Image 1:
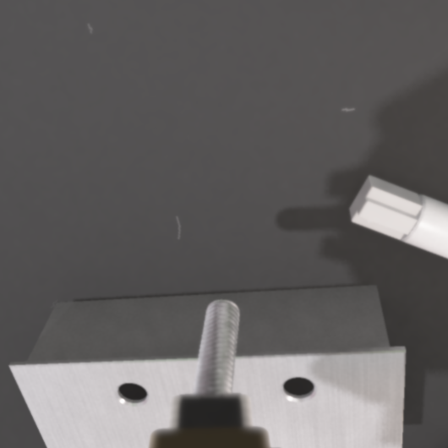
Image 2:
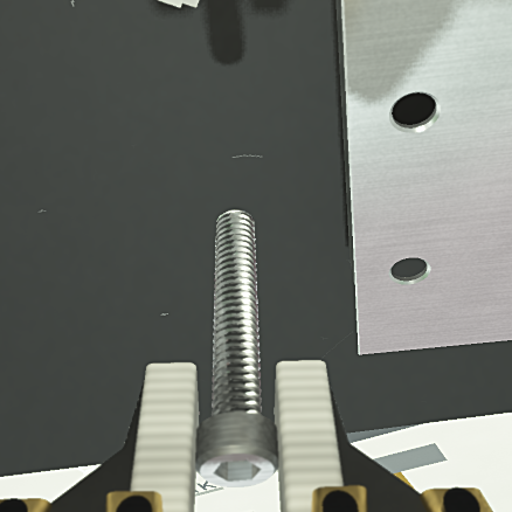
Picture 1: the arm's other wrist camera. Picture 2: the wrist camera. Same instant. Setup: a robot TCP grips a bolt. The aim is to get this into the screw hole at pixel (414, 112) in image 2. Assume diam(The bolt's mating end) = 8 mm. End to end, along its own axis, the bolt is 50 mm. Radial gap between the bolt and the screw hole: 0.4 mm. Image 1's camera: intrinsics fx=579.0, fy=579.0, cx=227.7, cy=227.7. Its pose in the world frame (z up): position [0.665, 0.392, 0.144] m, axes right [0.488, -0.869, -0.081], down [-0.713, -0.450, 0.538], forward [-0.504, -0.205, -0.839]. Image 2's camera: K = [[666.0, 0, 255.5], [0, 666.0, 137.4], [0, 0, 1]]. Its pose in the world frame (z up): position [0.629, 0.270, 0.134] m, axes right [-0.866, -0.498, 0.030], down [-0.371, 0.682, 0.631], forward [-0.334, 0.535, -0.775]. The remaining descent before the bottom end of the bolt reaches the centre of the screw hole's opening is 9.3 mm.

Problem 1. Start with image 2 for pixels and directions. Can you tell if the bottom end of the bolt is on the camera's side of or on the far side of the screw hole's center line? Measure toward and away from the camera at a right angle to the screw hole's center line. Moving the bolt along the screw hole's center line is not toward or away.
far side

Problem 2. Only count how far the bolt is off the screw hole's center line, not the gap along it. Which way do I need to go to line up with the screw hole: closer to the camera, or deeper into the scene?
Closer to the camera.

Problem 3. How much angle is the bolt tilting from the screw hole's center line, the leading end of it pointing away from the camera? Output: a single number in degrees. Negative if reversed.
0
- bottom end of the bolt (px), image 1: [223, 311]
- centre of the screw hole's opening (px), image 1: [298, 389]
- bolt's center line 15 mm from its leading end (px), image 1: [217, 356]
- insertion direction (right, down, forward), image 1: [0.08, -0.54, 0.84]
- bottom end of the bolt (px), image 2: [235, 221]
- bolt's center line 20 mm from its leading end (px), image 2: [235, 302]
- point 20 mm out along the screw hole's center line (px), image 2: [439, 182]
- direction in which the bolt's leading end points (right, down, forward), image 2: [-0.03, -0.63, 0.78]
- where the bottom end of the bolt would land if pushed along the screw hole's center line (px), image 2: [235, 190]
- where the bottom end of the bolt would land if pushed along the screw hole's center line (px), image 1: [226, 286]

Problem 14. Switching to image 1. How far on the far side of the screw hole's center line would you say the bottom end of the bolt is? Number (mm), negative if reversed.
-36

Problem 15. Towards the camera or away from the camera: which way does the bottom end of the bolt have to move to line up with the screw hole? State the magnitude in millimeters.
36 mm away
